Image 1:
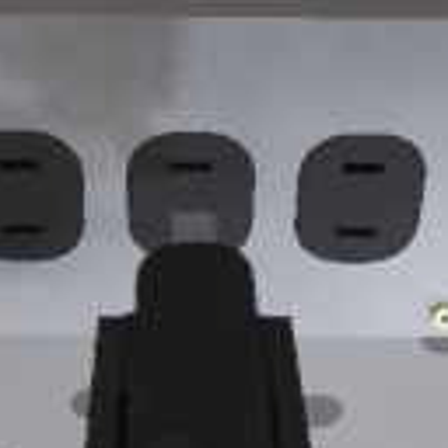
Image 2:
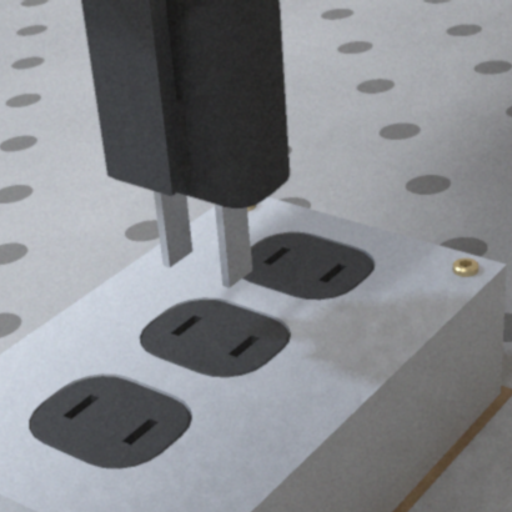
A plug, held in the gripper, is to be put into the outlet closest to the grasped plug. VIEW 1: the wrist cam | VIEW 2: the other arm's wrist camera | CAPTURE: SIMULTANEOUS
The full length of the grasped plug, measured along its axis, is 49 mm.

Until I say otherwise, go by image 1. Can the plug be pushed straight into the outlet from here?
Yes. It's lined up and straight, so push it straight in.
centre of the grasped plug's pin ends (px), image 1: (191, 249)
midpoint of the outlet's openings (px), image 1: (190, 199)
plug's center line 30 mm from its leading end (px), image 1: (195, 396)
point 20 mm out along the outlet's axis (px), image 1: (192, 277)
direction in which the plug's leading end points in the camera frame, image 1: [-0.01, -0.46, 0.89]
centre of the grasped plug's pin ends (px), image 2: (207, 269)
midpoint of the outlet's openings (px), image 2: (214, 335)
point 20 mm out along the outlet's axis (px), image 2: (204, 235)
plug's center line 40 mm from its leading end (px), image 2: (183, 42)
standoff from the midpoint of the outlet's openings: 13.4 mm
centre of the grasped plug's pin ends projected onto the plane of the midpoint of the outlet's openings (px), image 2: (214, 335)
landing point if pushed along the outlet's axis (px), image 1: (190, 199)
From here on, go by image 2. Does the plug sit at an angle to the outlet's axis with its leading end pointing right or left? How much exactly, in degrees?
0 deg
